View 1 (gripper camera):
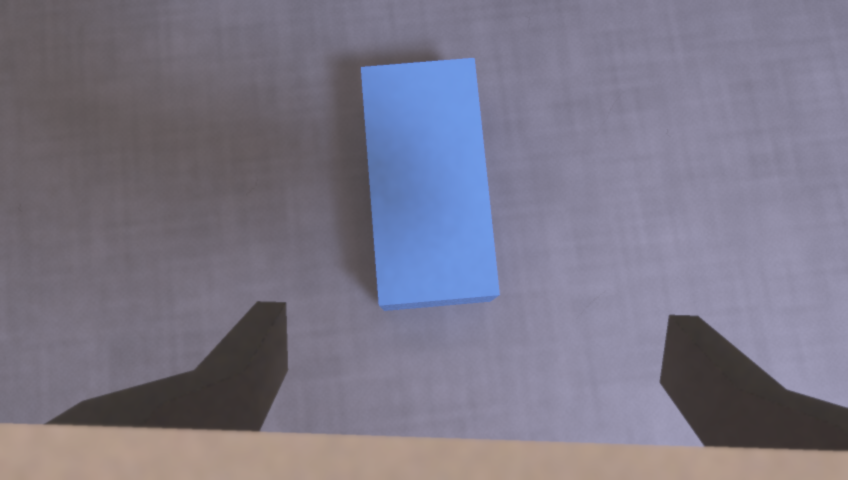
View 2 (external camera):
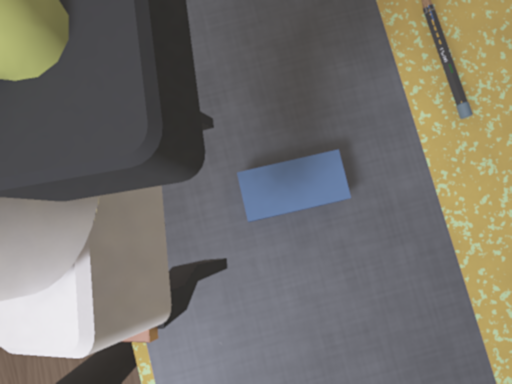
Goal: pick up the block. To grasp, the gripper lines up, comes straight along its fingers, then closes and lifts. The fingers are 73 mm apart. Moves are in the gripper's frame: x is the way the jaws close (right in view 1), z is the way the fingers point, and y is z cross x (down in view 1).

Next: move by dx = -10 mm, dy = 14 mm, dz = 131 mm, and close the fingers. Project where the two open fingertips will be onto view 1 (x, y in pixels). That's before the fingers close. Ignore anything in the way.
(334, 231) and (520, 237)

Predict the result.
It's held firmly, and lifts cleanly.

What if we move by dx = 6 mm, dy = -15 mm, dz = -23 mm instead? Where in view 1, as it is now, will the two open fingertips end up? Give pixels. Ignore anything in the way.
(293, 308) and (771, 324)
